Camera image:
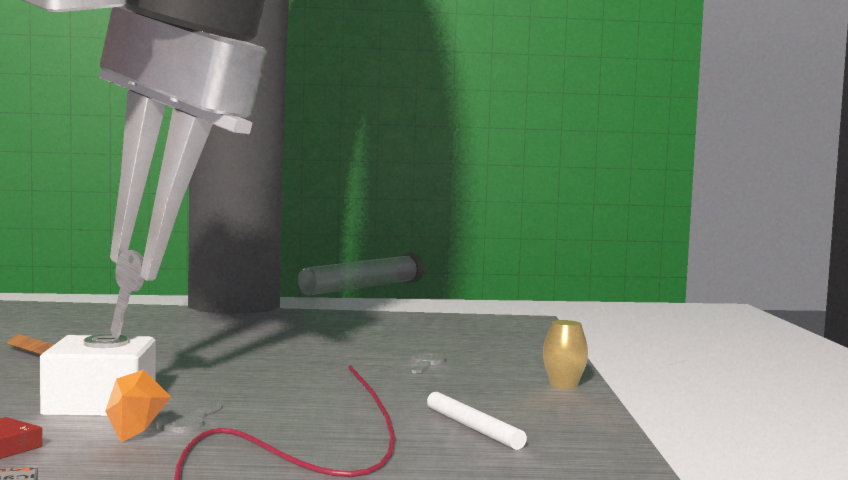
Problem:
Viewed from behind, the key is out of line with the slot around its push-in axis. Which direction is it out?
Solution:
Clockwise
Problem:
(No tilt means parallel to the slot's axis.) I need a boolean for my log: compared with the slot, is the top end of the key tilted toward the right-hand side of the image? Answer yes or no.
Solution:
yes
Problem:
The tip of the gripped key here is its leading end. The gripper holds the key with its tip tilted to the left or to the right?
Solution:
The tip is tilted to the left.
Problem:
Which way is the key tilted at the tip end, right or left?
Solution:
Left
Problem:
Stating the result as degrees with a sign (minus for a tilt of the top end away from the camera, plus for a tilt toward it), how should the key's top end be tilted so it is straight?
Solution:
-8°
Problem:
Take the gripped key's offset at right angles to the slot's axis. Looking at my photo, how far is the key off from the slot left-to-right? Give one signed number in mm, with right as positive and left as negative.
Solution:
+4.5 mm
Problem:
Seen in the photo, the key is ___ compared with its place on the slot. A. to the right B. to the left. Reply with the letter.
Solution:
A
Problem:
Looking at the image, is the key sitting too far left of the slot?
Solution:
No
